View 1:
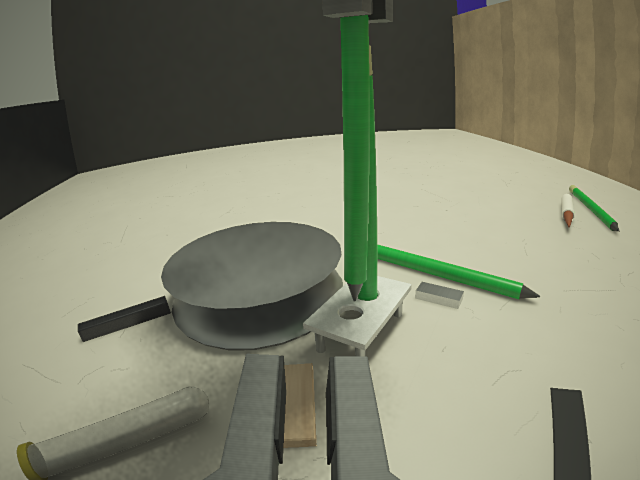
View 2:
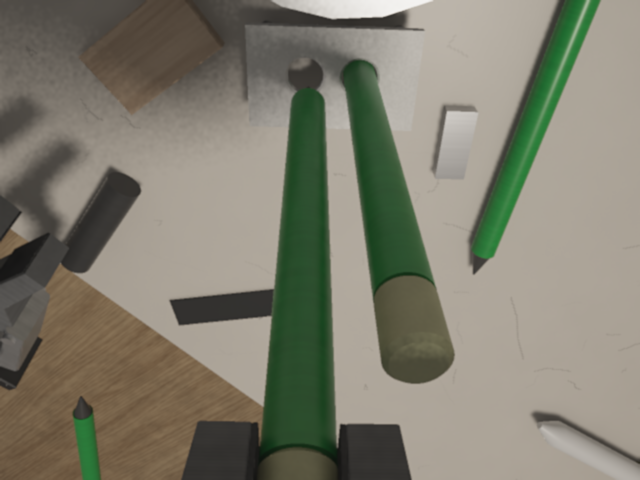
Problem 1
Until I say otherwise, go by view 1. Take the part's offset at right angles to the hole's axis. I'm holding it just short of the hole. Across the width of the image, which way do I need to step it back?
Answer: To the left.
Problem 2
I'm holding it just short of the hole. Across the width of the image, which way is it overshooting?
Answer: To the right.
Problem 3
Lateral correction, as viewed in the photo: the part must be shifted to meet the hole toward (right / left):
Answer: Left
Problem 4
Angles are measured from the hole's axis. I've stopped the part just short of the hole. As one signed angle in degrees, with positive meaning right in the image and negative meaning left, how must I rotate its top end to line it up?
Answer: -2°
